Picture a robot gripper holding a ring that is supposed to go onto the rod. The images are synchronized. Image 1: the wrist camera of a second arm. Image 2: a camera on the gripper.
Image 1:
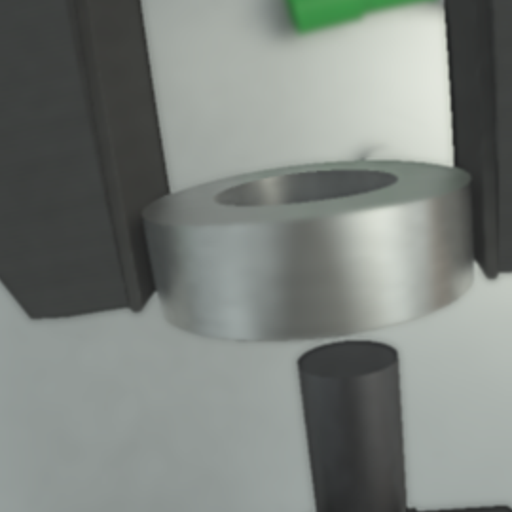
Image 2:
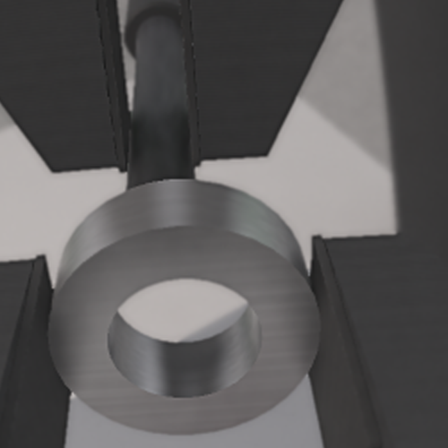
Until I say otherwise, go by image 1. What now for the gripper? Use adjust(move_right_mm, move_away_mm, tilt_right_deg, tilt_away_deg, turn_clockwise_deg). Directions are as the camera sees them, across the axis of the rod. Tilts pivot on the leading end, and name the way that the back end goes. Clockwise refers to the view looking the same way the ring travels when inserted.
adjust(1.7, -0.9, 0, 0, 0)
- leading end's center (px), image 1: [316, 287]
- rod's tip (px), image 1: [347, 357]
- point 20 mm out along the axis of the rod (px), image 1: [320, 84]
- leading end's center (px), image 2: [182, 287]
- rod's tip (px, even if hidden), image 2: [161, 248]
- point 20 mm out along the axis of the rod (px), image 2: [163, 399]
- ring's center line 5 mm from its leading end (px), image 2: [184, 323]
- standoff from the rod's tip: 5 mm
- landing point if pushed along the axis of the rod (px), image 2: [180, 253]
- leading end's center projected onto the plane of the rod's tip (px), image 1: [324, 355]
